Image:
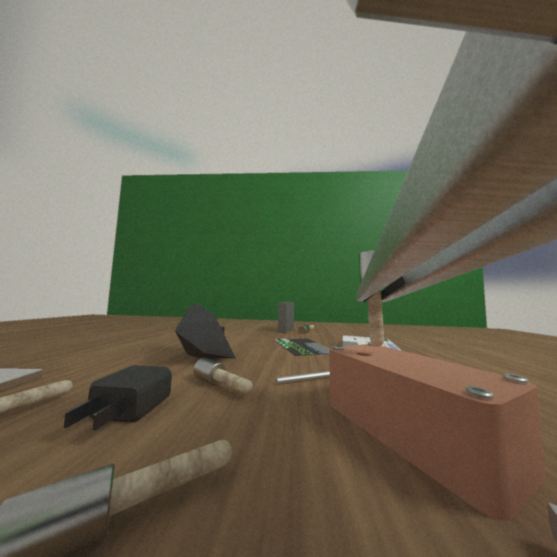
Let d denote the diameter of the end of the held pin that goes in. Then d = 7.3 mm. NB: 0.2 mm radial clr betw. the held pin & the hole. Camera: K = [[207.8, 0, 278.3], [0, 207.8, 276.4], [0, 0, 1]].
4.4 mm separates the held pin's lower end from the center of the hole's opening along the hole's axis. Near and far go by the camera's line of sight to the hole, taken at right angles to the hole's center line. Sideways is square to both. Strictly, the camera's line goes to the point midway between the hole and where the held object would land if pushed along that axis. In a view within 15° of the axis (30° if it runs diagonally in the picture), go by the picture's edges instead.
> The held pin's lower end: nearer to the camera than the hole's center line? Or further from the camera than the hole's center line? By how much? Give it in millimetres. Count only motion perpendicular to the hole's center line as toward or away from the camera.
Hard to tell from this view: probably between 0 mm and 10 mm further. A closer look or another angle would help.
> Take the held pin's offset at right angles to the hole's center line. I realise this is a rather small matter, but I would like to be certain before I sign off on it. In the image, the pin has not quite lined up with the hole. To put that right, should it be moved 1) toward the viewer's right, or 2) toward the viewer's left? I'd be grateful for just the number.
2
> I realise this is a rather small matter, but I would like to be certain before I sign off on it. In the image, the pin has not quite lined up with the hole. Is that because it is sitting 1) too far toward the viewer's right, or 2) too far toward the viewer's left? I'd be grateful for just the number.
1
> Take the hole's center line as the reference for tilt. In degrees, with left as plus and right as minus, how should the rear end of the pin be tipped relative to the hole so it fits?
-2.4°
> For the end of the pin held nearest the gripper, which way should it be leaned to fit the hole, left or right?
right
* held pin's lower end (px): (377, 346)
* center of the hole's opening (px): (363, 354)
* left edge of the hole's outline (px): (355, 353)
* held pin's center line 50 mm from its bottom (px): (371, 259)
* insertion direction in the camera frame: [-0.03, 0.99, -0.10]
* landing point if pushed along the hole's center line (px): (377, 354)
